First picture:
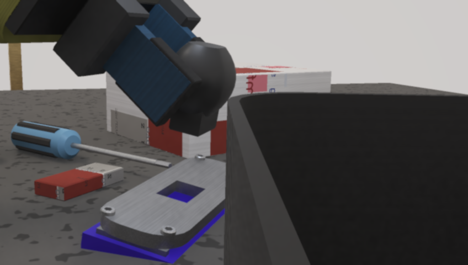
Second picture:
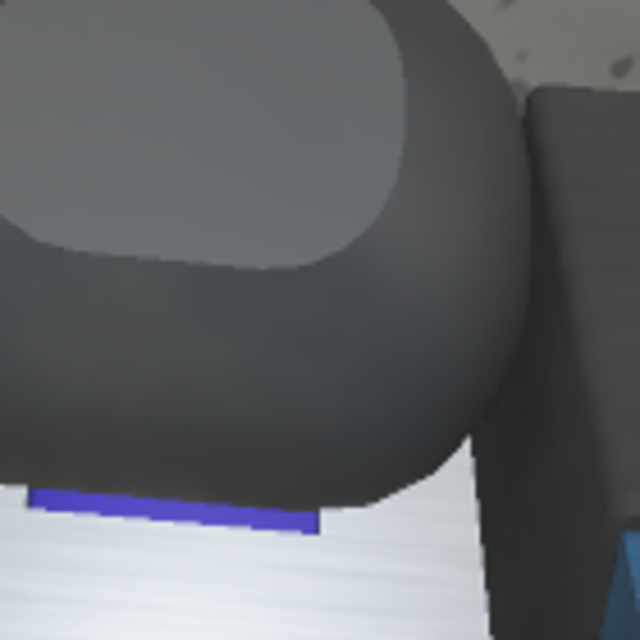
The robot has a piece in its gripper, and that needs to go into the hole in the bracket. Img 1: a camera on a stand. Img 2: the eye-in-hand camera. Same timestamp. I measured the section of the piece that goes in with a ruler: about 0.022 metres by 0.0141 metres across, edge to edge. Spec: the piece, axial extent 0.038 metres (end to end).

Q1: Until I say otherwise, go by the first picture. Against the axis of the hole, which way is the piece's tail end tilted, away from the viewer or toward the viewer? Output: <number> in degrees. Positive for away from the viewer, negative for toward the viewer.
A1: 0
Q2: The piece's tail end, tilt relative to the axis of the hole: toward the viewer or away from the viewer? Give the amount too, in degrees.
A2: 0 deg
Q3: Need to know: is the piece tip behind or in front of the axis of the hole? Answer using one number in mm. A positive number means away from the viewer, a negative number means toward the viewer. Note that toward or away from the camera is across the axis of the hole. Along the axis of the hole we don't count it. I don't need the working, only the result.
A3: 0
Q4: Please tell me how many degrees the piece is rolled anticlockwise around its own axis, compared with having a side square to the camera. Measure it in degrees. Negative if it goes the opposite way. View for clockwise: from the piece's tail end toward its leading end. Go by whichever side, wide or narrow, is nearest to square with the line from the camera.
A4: -20
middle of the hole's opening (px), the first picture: (181, 191)
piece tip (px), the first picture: (192, 128)
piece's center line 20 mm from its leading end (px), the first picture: (200, 85)
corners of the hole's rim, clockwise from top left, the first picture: (155, 193), (176, 180), (205, 188), (186, 203)
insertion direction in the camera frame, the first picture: [-0.19, 0.95, 0.24]
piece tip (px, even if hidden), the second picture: (182, 315)
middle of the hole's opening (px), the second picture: (184, 410)
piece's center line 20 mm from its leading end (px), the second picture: (186, 220)
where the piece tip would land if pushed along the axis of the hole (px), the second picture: (181, 410)
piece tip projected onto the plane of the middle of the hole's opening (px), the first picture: (181, 190)
